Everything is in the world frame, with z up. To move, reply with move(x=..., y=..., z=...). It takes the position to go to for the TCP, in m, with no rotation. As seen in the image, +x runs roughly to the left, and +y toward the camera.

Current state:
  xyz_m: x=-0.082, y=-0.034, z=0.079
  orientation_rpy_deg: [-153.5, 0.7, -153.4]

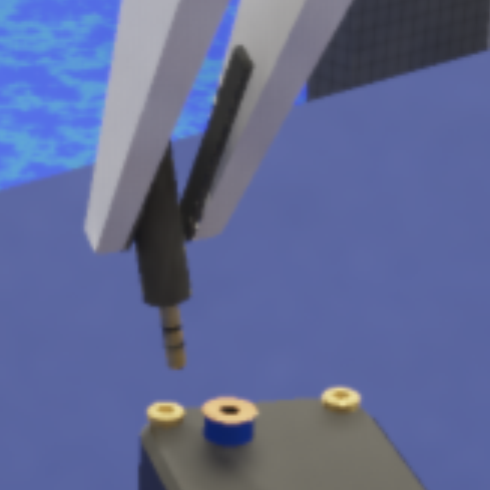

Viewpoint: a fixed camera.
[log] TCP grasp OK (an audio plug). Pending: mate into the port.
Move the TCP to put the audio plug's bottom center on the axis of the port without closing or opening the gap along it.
move(x=-0.091, y=-0.033, z=0.079)
